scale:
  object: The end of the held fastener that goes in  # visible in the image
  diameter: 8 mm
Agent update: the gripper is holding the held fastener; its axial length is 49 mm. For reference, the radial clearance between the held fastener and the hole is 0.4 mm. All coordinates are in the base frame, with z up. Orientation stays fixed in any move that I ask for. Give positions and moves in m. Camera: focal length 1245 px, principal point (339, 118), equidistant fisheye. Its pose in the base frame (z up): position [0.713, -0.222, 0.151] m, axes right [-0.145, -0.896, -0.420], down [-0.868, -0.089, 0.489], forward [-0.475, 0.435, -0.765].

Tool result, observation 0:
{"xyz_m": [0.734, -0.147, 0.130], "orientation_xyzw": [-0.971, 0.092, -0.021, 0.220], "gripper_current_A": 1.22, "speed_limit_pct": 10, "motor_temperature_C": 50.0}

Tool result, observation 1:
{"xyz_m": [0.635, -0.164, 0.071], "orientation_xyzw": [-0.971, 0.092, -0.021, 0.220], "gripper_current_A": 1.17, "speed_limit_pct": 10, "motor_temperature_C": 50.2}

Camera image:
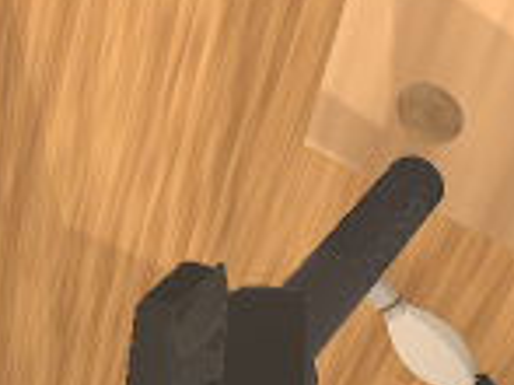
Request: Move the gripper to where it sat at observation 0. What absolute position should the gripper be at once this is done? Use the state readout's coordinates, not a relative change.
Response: [0.734, -0.147, 0.130]

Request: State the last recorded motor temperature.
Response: 50.2 C
